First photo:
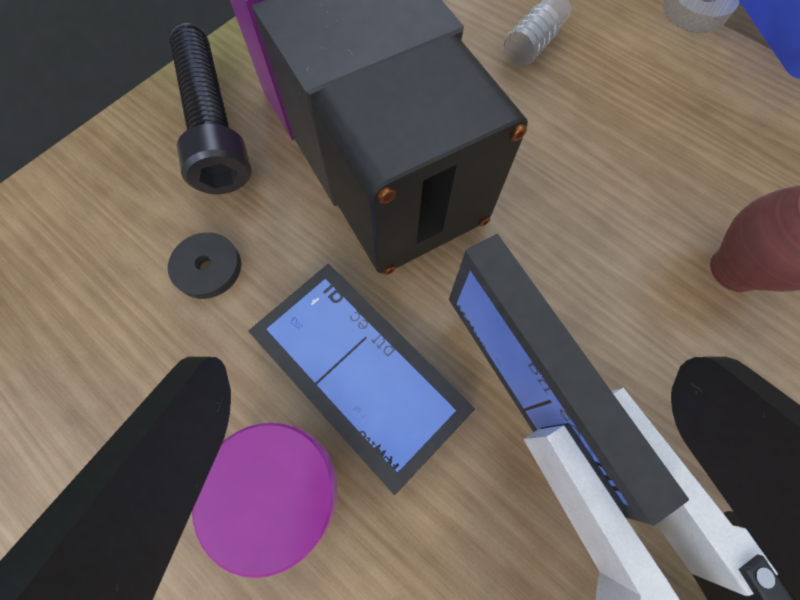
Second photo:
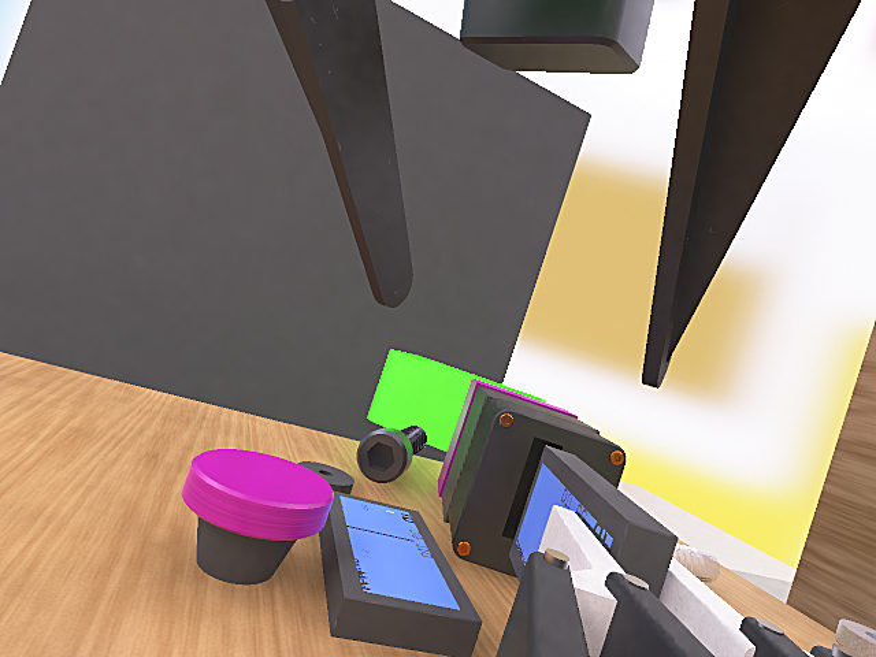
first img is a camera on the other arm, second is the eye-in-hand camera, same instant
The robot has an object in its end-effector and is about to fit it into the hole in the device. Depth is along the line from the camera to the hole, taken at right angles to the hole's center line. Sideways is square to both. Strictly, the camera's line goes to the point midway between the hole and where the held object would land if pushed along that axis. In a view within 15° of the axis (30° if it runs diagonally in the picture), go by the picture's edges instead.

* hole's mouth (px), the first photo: (434, 209)
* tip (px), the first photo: (469, 270)
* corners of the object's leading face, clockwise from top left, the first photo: (464, 249), (497, 232), (472, 285), (448, 298)
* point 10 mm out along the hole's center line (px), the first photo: (447, 229)
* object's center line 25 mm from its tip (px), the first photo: (508, 327)
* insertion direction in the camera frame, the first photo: [-0.49, -0.82, 0.29]
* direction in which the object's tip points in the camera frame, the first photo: [-0.49, -0.82, 0.29]
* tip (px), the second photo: (541, 504)
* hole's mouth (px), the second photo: (532, 490)
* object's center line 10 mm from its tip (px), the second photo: (547, 512)
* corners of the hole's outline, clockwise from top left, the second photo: (534, 436), (563, 446), (530, 545), (501, 535)
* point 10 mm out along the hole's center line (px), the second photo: (536, 497)
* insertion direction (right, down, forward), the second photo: [-0.02, 0.02, 1.00]
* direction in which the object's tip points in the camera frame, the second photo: [-0.02, 0.02, 1.00]
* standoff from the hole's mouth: 29 mm
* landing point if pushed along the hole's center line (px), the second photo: (527, 484)
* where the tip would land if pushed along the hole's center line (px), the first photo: (428, 209)
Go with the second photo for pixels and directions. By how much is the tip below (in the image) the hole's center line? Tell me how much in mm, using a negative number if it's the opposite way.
-3
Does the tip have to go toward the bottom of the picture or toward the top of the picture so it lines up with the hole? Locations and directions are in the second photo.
down
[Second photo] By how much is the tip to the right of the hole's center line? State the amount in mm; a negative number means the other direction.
-2
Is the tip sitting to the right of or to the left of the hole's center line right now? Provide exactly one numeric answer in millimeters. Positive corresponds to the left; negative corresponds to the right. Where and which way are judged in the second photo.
2
